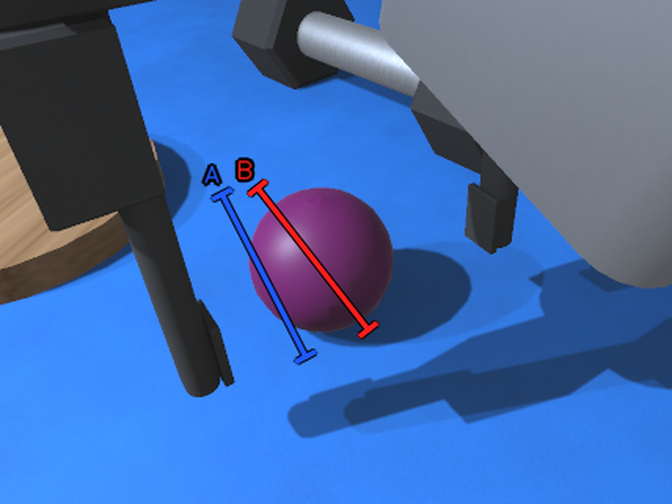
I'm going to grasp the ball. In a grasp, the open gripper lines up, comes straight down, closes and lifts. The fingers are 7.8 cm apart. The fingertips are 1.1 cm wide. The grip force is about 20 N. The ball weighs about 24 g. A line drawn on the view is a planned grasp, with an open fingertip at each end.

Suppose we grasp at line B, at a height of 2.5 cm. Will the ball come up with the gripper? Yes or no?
Yes
